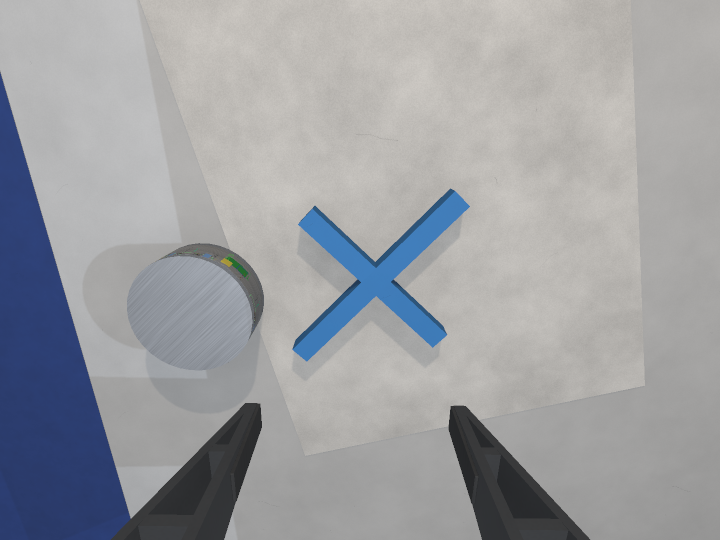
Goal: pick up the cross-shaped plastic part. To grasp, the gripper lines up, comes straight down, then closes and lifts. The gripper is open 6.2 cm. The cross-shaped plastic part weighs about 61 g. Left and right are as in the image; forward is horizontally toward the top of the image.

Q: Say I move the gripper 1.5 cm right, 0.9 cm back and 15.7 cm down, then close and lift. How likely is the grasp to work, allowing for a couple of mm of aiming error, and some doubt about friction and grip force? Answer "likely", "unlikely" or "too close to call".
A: too close to call

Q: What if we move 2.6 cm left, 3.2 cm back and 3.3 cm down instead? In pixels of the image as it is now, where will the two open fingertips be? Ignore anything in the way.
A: (225, 427) and (368, 429)

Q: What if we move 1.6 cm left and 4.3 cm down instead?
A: (248, 350) and (391, 352)

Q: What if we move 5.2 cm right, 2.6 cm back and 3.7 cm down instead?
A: (403, 409) and (543, 411)

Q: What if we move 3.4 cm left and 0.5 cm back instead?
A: (161, 427) and (347, 429)
